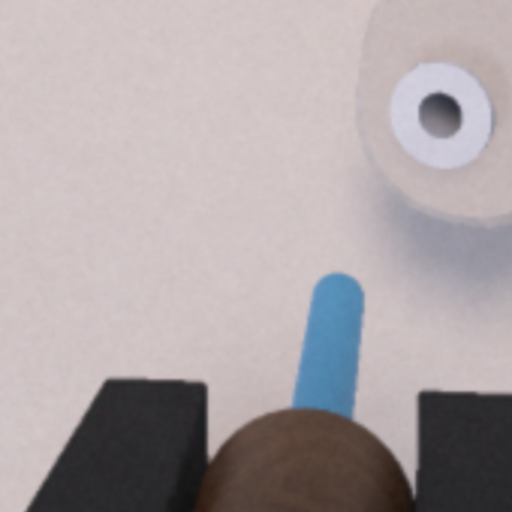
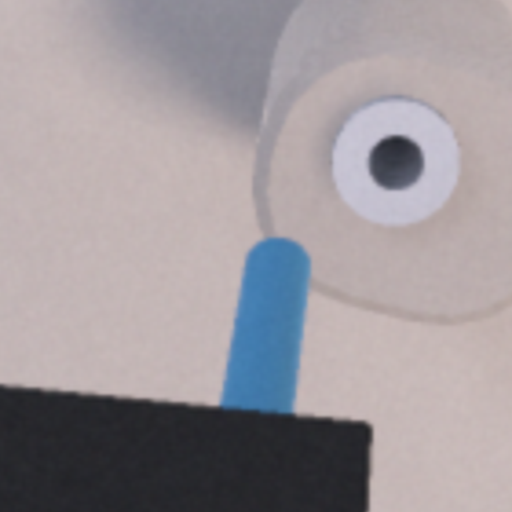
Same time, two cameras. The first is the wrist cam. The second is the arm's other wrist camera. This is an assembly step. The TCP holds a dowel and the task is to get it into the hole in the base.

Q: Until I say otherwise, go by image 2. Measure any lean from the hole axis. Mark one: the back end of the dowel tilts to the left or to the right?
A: left
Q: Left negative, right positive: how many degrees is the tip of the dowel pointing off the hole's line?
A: 2°
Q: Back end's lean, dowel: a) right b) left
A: b
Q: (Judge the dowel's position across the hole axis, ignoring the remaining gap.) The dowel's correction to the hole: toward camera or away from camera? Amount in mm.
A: Away from camera, 1.7 mm.
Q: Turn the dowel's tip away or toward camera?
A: away
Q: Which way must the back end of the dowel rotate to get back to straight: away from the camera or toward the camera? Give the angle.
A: Toward the camera, 15°
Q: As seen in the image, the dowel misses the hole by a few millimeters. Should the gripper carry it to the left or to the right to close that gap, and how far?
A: To the right, 9.4 mm
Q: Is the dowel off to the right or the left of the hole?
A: It's off to the left.
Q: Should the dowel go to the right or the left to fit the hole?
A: It should go to the right.
